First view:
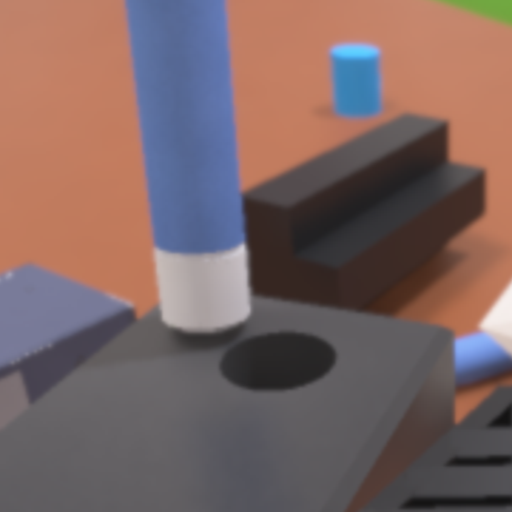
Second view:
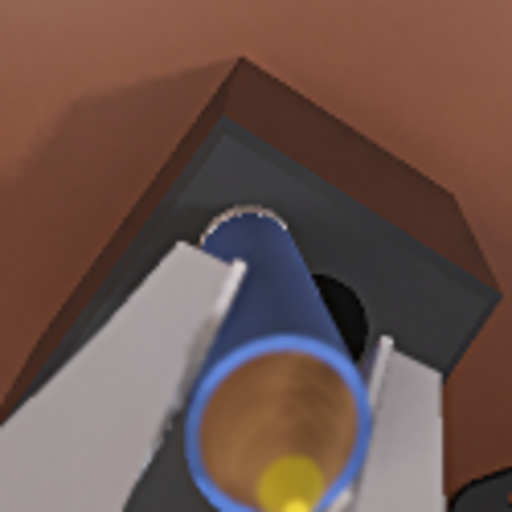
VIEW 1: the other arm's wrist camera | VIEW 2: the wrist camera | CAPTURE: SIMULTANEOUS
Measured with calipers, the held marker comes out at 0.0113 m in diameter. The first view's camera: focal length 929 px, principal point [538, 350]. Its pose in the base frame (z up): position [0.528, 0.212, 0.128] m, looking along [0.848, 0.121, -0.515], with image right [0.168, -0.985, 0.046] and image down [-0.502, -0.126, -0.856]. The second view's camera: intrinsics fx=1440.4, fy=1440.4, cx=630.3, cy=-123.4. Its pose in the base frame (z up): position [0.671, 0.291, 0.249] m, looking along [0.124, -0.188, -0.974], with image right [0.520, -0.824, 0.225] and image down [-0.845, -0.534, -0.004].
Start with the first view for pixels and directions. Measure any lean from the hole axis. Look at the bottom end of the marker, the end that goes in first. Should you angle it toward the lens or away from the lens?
away
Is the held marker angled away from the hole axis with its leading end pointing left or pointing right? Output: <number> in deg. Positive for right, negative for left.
-3
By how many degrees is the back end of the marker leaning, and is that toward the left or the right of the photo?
3°, toward the right.
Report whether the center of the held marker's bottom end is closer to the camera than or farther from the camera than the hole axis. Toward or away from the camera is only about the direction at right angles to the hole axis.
farther
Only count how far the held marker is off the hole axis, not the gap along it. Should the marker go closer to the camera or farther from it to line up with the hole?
Closer
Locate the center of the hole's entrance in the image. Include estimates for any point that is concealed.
[278, 360]
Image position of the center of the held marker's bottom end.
[207, 320]
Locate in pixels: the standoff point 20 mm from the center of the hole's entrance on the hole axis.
[262, 217]
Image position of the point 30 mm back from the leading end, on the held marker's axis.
[185, 93]
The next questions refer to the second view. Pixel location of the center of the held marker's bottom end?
[245, 251]
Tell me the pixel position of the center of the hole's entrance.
[308, 332]
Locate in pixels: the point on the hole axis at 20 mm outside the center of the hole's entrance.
[309, 387]
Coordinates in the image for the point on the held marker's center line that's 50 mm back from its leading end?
[258, 316]
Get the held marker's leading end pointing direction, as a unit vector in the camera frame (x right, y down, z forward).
[-0.28, 0.13, 0.95]
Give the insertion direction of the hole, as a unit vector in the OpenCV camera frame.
[-0.22, 0.00, 0.97]
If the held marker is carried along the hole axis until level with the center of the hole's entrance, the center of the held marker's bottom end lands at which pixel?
[246, 248]
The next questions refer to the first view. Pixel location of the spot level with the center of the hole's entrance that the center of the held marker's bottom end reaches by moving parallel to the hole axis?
[208, 328]
